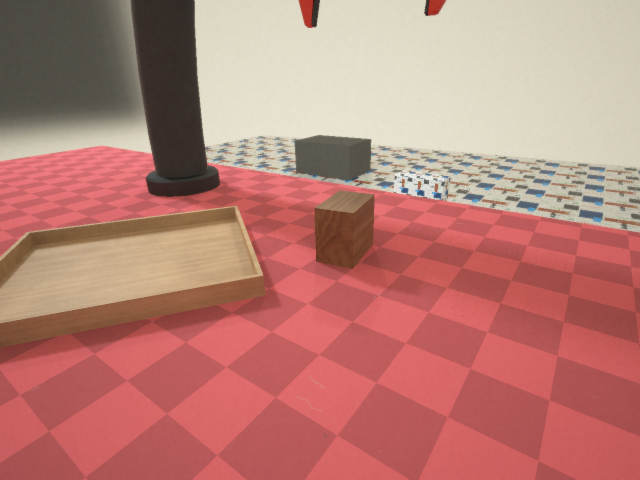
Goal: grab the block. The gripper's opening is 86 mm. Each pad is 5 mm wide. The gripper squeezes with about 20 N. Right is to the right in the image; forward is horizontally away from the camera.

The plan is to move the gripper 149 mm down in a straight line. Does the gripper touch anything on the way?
No
